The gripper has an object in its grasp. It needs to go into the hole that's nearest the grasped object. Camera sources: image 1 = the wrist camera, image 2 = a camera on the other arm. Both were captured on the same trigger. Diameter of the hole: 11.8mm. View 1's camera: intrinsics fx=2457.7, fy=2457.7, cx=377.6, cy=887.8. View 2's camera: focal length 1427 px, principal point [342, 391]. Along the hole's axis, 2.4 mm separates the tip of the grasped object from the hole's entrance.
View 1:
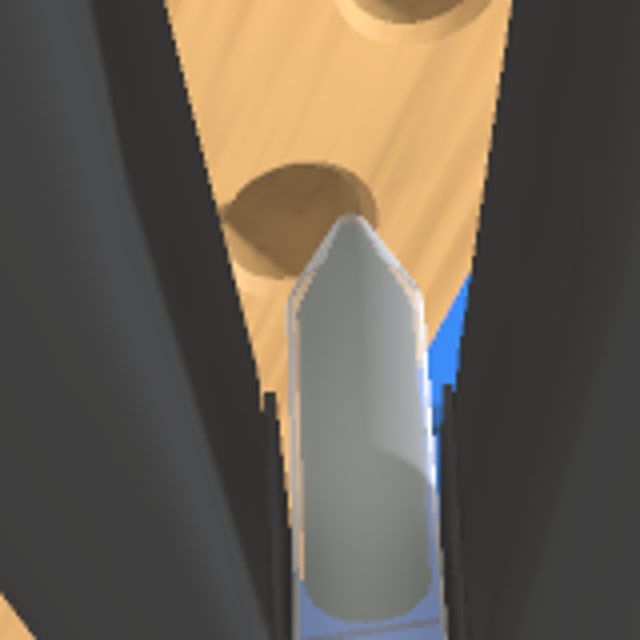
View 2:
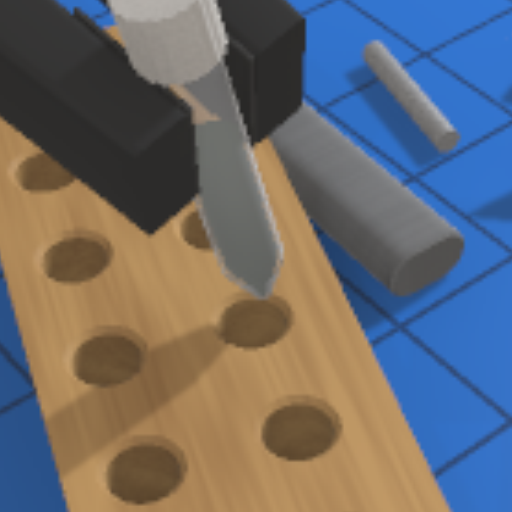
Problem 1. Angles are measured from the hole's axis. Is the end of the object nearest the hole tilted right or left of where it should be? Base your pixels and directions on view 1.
right
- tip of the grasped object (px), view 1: [351, 227]
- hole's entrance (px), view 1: [295, 231]
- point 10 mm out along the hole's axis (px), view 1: [323, 313]
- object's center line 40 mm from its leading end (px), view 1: [368, 599]
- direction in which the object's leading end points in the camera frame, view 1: [-0.04, -0.82, 0.57]
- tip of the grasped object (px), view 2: [263, 292]
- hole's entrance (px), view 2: [252, 319]
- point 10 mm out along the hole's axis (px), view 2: [248, 277]
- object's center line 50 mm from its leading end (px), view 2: [192, 88]
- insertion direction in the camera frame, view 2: [0.01, 0.65, 0.76]
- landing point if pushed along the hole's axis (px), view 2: [264, 302]
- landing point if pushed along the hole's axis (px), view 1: [344, 208]

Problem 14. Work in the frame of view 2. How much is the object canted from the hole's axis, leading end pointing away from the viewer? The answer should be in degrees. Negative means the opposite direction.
8

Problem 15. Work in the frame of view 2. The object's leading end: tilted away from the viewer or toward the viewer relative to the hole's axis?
away
